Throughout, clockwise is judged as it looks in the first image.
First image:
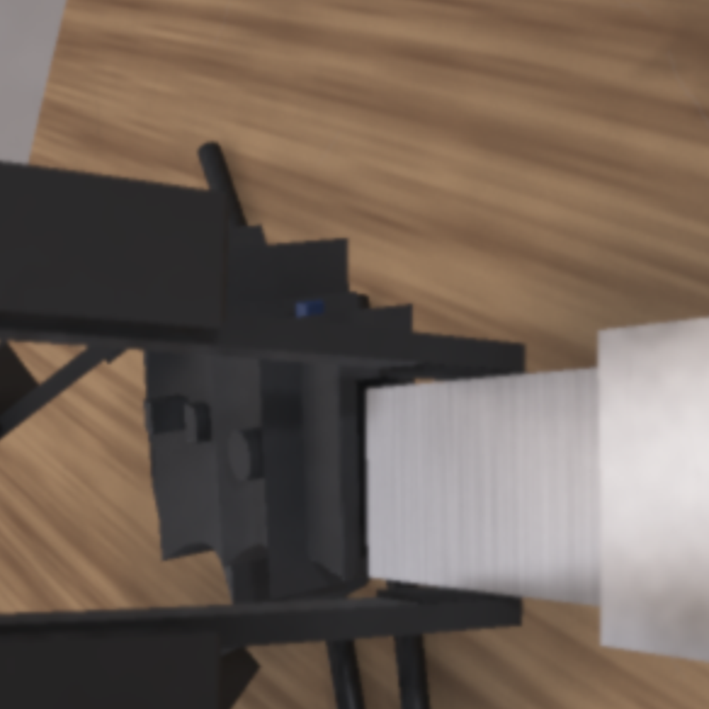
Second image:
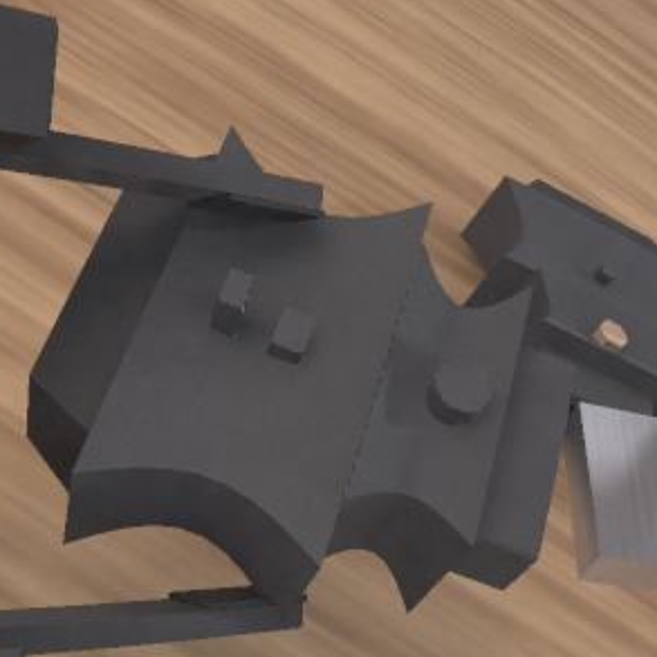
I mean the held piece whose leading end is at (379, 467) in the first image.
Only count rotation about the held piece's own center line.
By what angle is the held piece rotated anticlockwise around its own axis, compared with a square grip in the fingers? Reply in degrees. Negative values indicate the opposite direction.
-30
